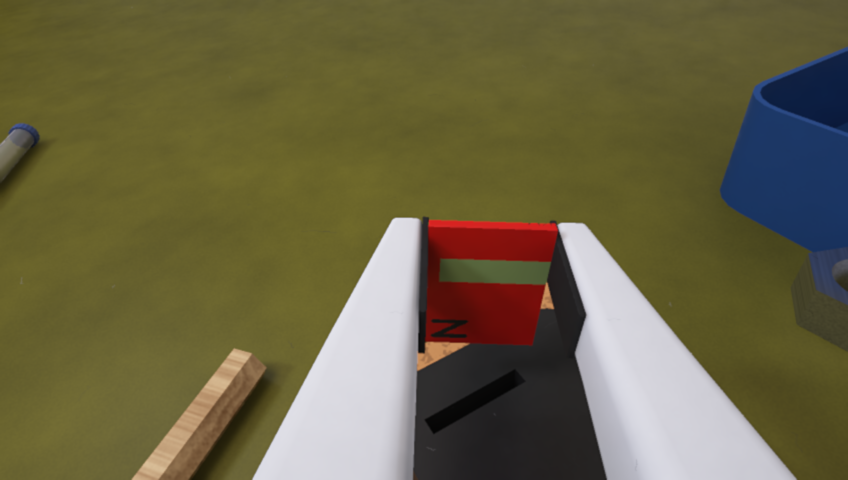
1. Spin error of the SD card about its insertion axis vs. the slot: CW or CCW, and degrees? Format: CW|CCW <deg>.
CW 30

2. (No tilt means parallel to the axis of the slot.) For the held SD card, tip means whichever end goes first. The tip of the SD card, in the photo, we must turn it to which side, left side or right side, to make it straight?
right

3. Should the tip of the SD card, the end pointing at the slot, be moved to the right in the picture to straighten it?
Yes

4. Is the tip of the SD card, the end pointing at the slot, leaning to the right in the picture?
No

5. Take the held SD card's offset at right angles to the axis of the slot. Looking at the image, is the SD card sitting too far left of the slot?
No

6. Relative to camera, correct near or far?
Near

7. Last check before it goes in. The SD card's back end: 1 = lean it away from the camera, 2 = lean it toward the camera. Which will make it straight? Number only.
2

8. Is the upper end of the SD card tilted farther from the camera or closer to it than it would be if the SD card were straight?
farther
